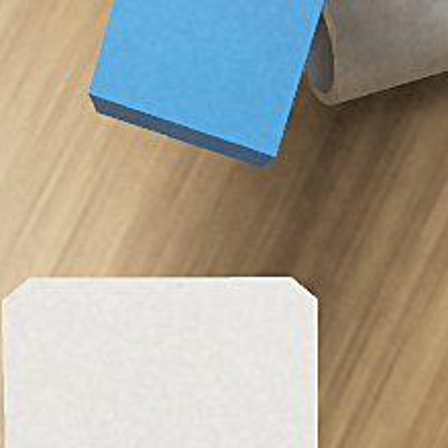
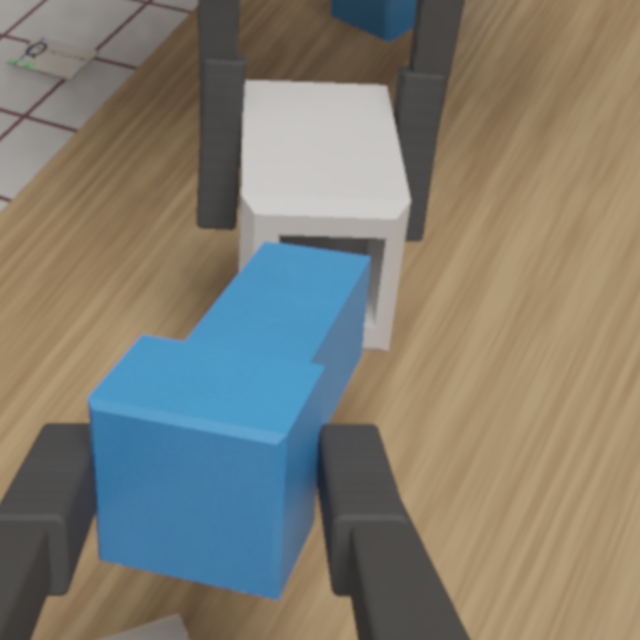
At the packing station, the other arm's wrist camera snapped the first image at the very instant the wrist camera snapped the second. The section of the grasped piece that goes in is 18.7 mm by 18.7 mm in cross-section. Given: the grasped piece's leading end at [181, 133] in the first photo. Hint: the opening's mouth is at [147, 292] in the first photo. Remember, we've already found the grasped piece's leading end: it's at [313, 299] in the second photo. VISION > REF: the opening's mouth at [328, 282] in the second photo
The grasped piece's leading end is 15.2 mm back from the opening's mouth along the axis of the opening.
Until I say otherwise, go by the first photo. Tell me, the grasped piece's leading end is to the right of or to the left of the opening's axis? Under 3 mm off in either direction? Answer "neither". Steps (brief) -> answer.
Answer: Tip at [181, 133], opening at [147, 292]
Gap along the axis ≈ 15.2 mm
Pushed straight in, it lands at [182, 286]
Its miss has a component of 34.9 px right
Scale that way ≈ 9.5 px/mm
Offset = 34.9 / 9.5 = 3.7 mm
Answer: Right
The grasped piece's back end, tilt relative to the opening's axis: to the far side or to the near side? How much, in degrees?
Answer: Near side, 8°
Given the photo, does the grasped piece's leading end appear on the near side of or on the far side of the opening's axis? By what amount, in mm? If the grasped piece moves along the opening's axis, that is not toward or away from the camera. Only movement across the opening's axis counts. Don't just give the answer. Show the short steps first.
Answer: The first photo: tip at [181, 133], opening at [147, 292]
The second photo: tip at [313, 299], opening at [328, 282]
Let g be the gap along the axis, d the offset away from the first photo's camera, and s the offset to the right in the first photo
s ≈ 3.7 mm
In the first photo it looks 15.8 mm out along the axis: 0.99 g - 0.1 d = 15.8
In the second photo it looks 2.6 mm out along the axis: 0.54 g + 0.83 d - 0.12 s = 2.6
Solving: g = 15.3 mm, d = -6.3 mm
Answer: Near side, 6.3 mm
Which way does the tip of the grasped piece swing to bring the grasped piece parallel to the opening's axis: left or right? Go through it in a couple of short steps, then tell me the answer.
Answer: Tip at [181, 133]
10 mm back along its center line: [210, 33]
If it were straight, that would be at [180, 30]
The difference has a component of 30.2 px right
At about 9.95 px/mm, that's 30.2 / 9.95 = 3.0 mm
Its back end leans asin(3.0 / 10) = 17° that way, so its tip points left
Answer: Right
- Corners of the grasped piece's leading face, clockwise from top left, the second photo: [264, 241], [370, 256], [362, 355], [261, 338]
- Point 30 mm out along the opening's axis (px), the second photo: [336, 379]
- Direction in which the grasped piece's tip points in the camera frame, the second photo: [0.30, -0.53, 0.79]
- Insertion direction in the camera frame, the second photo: [0.00, -0.67, 0.74]
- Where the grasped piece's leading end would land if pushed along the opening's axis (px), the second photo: [310, 253]
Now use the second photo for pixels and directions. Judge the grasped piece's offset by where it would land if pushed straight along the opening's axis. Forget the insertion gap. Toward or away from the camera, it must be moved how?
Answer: Away from the camera
